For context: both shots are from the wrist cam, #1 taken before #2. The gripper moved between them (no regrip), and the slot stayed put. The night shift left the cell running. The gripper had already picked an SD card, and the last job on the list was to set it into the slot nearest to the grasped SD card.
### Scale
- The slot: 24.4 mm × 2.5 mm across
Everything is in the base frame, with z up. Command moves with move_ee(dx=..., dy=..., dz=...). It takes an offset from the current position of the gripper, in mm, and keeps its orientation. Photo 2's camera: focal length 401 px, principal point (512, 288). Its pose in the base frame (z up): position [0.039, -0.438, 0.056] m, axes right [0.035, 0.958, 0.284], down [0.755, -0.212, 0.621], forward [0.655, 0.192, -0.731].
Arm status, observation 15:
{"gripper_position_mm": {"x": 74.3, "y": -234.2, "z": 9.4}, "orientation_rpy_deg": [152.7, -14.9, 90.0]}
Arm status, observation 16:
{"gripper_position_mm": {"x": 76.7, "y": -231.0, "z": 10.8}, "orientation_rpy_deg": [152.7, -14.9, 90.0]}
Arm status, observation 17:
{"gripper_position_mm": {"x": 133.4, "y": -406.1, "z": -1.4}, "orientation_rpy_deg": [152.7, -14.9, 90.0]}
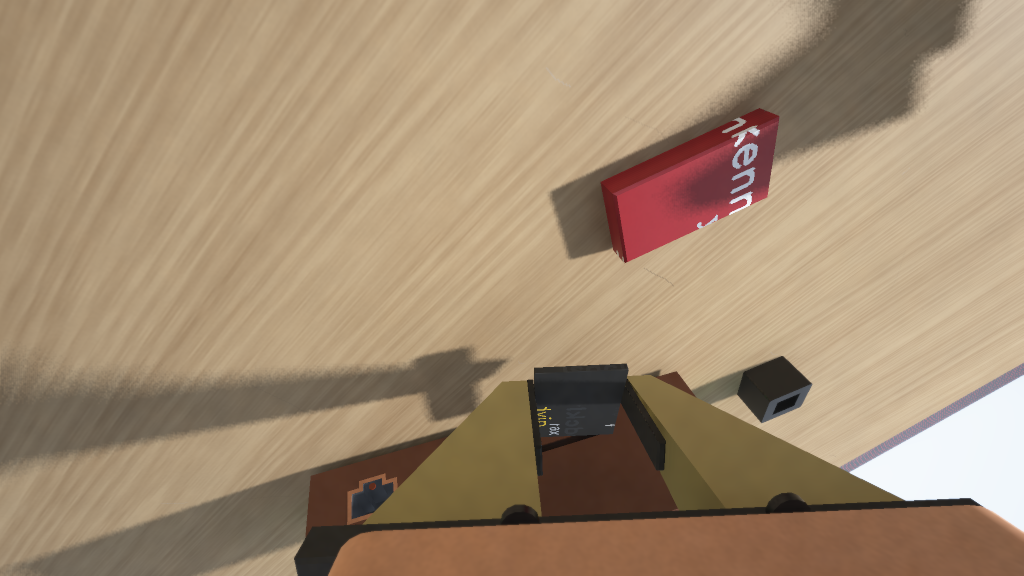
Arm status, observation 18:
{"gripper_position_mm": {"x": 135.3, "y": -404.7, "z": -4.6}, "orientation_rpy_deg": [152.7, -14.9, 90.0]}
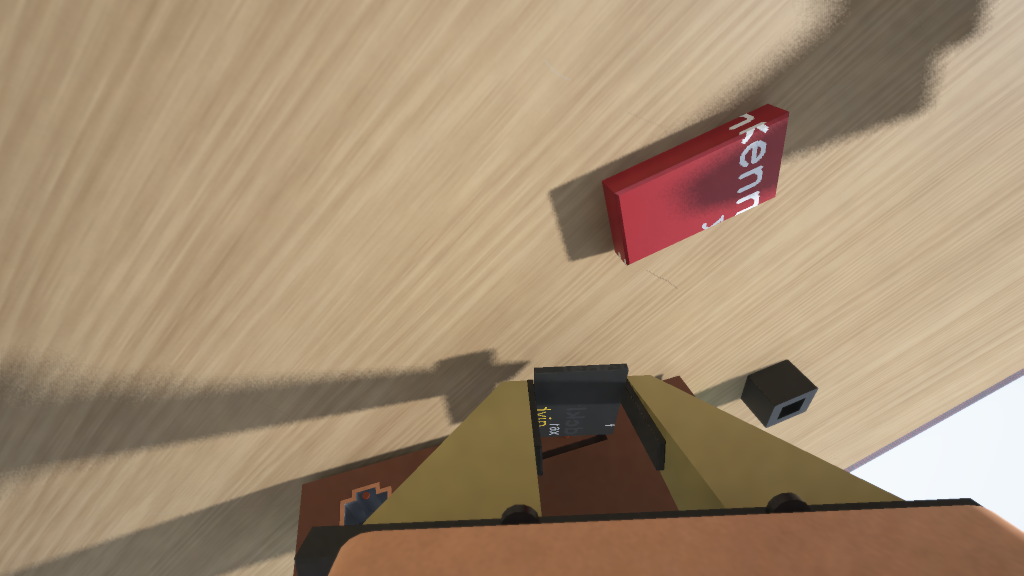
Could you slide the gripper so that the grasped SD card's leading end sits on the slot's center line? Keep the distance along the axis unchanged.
move_ee(dx=0.0, dy=-0.5, dz=0.8)

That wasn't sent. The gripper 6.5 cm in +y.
move_ee(dx=0.0, dy=65.0, dz=0.0)

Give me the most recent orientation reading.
[152.7, -14.9, 90.0]
